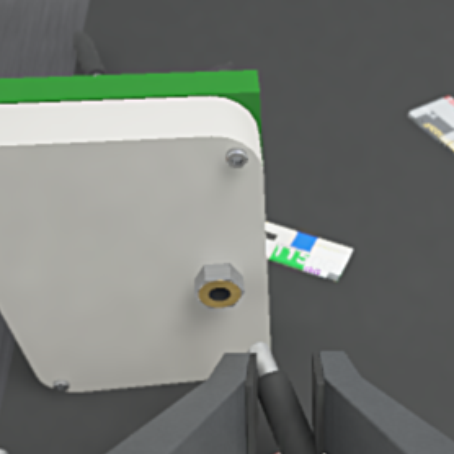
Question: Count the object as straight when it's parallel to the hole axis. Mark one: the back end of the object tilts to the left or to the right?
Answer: right

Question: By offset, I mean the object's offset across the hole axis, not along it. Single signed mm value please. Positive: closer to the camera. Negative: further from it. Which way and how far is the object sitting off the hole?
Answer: -9

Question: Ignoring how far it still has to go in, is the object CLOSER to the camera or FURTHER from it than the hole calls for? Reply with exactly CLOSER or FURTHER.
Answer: FURTHER

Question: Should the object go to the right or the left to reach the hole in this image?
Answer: The left

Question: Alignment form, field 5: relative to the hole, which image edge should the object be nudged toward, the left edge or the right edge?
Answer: Left edge

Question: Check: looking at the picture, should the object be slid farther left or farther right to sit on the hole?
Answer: Farther left
